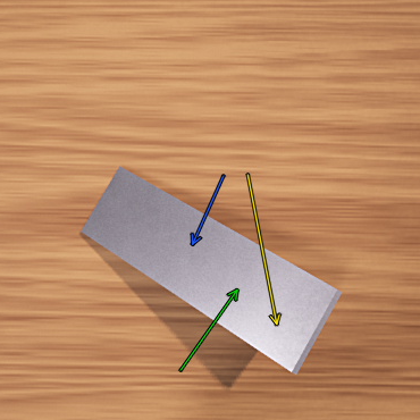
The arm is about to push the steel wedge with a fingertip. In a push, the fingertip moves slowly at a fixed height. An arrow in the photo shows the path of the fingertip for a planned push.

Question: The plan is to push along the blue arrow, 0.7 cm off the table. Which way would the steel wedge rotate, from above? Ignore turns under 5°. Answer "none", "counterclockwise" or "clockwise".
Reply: counterclockwise
